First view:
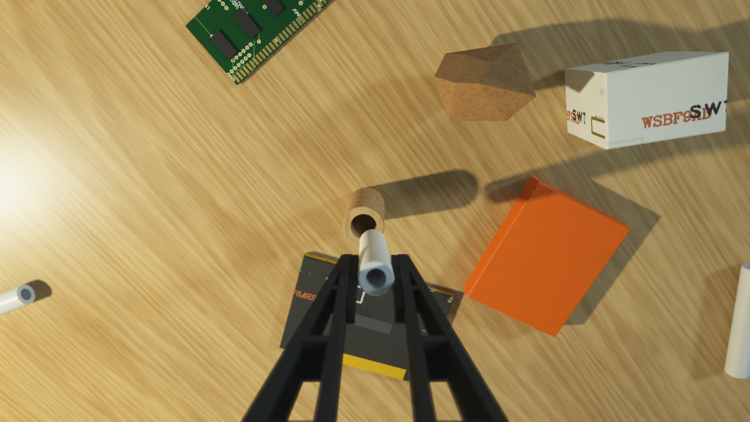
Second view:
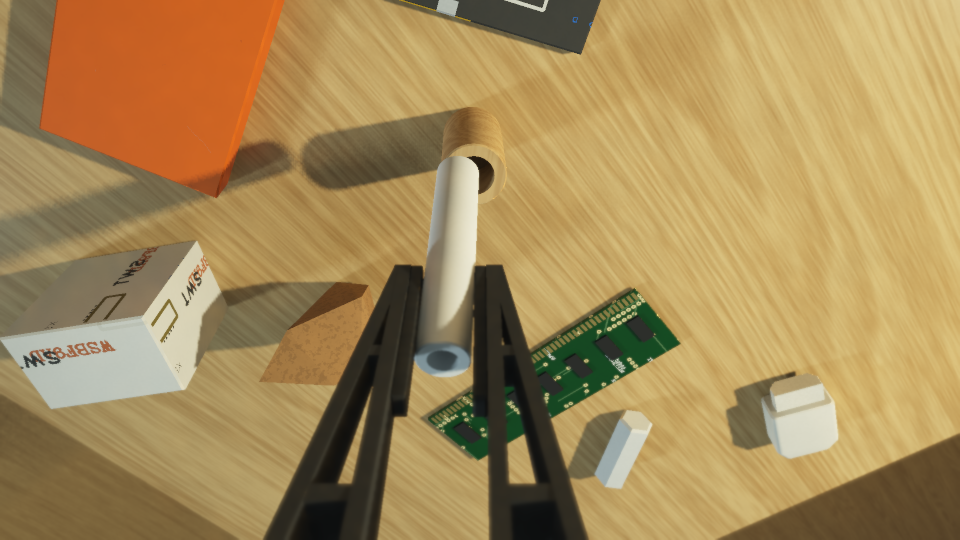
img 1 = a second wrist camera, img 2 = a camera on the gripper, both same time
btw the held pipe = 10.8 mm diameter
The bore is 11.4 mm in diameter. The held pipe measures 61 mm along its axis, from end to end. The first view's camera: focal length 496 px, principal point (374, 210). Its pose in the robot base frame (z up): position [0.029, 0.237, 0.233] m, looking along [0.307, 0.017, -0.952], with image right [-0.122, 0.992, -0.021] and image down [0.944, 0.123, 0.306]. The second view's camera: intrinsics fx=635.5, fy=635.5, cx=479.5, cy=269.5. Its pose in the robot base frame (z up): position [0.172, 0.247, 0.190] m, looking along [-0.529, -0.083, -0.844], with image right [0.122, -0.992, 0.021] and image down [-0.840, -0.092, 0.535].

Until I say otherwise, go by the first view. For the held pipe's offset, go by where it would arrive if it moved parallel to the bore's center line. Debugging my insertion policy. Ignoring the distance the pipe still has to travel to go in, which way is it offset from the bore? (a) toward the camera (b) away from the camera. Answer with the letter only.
b

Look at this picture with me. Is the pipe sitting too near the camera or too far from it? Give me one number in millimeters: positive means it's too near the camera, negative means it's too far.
-4 mm

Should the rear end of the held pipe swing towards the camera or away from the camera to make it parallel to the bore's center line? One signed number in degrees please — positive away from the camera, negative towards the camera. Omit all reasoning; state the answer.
11

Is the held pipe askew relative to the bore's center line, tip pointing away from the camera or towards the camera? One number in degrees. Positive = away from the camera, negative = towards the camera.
11

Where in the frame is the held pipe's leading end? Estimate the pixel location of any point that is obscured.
(372, 241)

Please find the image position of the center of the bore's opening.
(363, 226)

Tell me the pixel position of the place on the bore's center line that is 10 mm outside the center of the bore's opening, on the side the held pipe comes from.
(362, 234)

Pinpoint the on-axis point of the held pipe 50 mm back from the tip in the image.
(375, 270)

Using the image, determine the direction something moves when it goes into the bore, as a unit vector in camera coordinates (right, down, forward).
[0.02, -0.31, 0.95]

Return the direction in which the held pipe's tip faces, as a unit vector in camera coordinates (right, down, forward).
[-0.02, -0.12, 0.99]

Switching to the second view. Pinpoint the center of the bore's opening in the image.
(473, 175)

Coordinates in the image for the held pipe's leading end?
(457, 173)

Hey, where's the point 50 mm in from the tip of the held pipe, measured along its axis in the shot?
(446, 317)

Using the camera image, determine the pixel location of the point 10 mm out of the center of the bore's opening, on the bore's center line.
(474, 191)

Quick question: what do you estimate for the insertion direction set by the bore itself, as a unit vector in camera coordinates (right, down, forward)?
[-0.02, -0.54, 0.84]

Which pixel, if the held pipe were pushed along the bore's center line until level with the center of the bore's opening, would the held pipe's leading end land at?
(458, 162)

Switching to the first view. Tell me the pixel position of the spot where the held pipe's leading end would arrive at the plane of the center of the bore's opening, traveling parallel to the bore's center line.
(373, 235)

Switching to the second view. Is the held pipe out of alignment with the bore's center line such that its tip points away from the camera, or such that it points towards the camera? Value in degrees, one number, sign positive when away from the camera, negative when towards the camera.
-11

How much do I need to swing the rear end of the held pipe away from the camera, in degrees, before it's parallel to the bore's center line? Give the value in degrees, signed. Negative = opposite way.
-11

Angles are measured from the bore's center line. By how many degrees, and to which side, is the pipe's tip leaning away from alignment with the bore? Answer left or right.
2 degrees, right

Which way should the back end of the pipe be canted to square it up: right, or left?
It should be canted right.
